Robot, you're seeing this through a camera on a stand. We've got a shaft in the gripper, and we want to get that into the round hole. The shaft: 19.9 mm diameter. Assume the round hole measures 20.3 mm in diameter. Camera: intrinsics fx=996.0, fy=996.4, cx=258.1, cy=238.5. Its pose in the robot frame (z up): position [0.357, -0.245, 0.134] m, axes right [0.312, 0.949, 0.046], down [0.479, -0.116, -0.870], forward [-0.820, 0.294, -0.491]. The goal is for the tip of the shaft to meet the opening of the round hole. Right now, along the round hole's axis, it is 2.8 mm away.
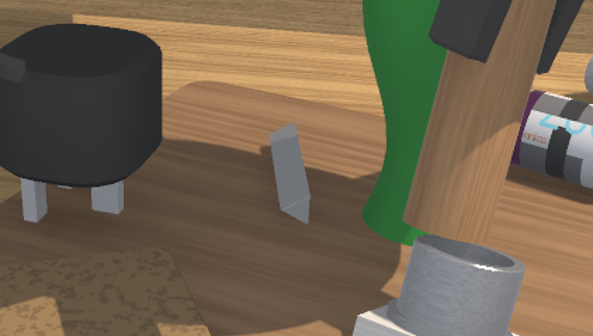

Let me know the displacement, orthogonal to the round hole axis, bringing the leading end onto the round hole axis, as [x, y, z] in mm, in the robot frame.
[6.8, 3.6, 0.5]
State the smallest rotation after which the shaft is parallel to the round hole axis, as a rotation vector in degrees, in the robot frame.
[0, 0, 0]
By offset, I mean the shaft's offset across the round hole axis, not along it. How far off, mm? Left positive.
7 mm
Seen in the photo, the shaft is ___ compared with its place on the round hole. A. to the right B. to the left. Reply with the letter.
B
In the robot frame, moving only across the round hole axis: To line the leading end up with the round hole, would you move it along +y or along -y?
+y
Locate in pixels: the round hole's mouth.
(470, 251)
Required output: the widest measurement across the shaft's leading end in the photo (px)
87
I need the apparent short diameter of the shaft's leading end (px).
15
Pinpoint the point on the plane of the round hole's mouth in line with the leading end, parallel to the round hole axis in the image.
(441, 241)
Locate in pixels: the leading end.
(444, 229)
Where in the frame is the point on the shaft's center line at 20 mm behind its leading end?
(468, 145)
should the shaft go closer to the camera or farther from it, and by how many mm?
closer to the camera, 4 mm
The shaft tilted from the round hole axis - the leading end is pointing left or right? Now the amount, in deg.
0 deg
